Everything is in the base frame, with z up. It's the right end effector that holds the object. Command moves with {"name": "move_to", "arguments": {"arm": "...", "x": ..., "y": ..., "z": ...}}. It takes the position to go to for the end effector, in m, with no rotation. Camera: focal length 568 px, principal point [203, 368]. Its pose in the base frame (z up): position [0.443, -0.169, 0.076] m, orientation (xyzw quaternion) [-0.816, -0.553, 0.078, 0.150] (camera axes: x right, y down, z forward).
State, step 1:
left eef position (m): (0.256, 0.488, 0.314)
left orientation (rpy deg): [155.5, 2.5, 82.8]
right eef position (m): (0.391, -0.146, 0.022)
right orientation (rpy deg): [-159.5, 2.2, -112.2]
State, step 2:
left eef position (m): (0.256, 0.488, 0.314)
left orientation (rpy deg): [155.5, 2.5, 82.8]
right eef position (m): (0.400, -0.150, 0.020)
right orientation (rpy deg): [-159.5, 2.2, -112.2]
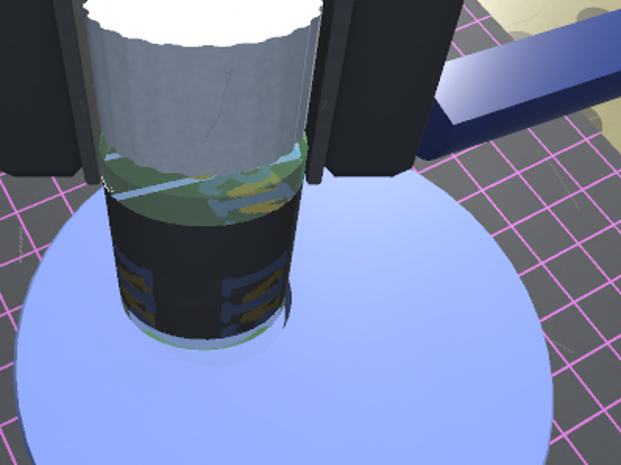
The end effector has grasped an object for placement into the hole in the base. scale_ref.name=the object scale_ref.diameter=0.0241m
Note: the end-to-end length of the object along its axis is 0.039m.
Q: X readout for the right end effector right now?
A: 0.400
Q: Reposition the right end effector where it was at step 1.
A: {"name": "move_to", "arguments": {"arm": "right", "x": 0.391, "y": -0.146, "z": 0.022}}
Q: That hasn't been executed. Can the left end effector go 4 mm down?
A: {"name": "move_to", "arguments": {"arm": "left", "x": 0.256, "y": 0.488, "z": 0.310}}
